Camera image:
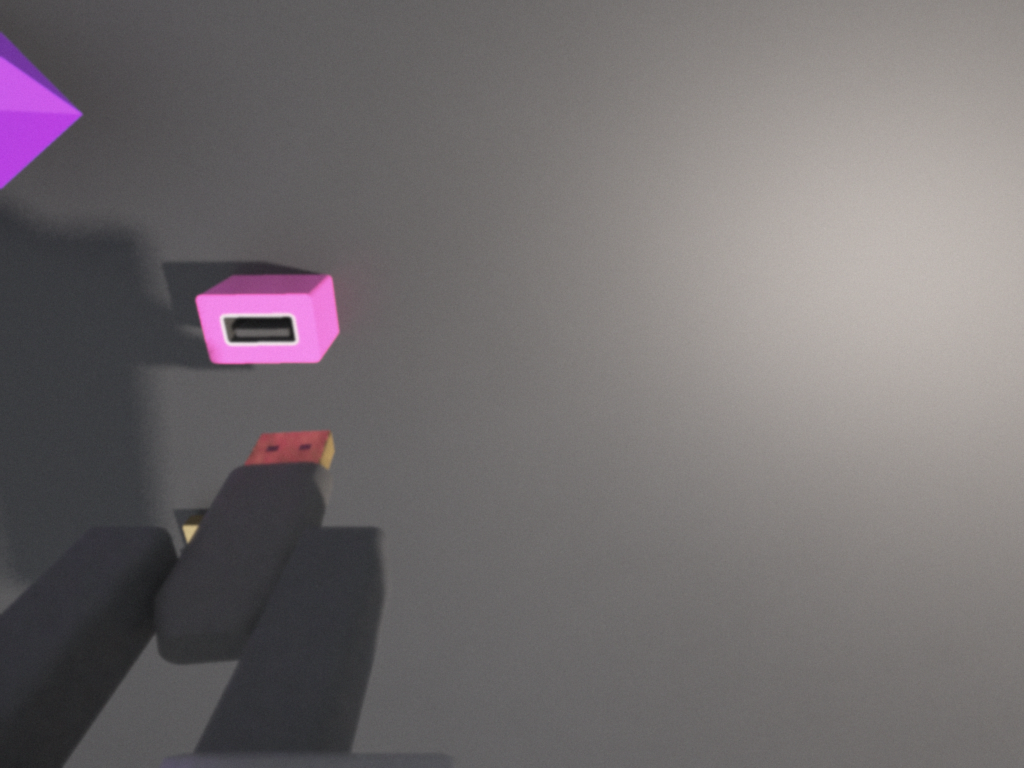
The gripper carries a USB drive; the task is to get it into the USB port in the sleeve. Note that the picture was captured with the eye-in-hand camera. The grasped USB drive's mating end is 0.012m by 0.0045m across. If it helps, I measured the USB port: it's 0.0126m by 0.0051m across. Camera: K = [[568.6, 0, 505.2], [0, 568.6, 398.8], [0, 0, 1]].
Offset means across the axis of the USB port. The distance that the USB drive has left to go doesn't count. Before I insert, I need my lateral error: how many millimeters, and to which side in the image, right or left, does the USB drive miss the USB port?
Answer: 8 mm, right

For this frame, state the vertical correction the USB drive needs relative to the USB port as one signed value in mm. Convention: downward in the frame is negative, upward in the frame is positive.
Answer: +17 mm

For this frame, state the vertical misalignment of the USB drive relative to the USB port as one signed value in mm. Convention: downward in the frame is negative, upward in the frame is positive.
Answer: -17 mm

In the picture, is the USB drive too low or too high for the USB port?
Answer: It's too low in the picture.

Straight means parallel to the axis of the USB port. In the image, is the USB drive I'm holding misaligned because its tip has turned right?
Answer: No

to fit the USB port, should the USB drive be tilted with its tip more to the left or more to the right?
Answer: right

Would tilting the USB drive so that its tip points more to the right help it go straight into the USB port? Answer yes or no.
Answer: yes
